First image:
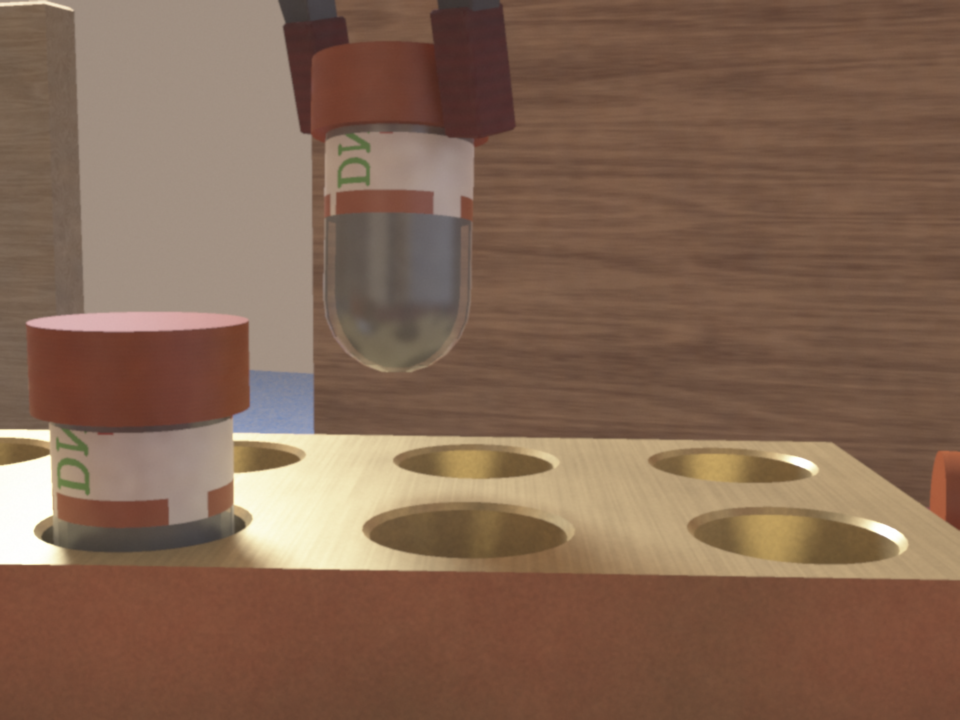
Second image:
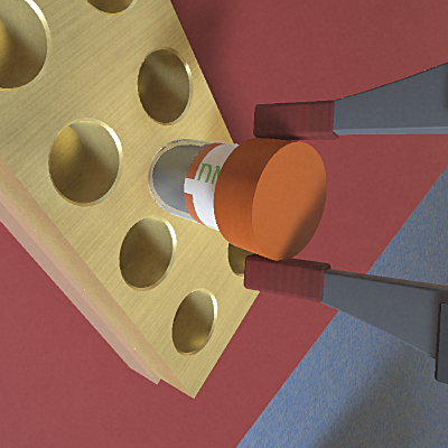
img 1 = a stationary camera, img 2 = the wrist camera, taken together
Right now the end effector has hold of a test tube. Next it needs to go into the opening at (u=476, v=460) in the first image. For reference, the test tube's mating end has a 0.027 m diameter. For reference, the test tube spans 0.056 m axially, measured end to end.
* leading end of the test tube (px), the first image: x=396, y=371
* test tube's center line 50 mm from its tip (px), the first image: x=400, y=98
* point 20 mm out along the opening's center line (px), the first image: x=477, y=359
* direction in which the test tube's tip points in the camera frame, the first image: [-0.02, 1.00, 0.02]
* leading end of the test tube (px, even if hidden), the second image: x=162, y=172
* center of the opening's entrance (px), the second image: x=88, y=162
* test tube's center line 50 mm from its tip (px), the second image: x=273, y=197
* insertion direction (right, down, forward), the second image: [-0.68, -0.09, 0.73]
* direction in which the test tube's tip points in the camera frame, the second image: [-0.61, -0.16, 0.78]
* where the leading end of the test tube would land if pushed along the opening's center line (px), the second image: x=129, y=168
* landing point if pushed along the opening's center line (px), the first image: x=396, y=474

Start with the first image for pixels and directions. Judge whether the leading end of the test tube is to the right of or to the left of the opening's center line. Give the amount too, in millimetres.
left, 15.3 mm

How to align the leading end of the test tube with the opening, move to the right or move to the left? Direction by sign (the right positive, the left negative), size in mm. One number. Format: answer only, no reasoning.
15.3

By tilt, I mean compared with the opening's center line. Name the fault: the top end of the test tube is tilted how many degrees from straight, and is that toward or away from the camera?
7 degrees away from the camera

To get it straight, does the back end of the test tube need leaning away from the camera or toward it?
Toward the camera

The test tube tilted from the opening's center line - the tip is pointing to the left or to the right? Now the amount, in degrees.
left, 1 degree

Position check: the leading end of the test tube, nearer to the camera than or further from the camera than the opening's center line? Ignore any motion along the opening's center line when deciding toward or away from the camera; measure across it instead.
nearer

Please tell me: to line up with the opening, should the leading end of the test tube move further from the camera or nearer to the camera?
further

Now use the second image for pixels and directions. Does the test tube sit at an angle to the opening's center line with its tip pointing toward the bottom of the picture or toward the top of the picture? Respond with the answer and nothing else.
up

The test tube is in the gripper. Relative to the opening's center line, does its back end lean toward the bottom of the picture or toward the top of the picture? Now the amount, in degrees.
down, 4 degrees
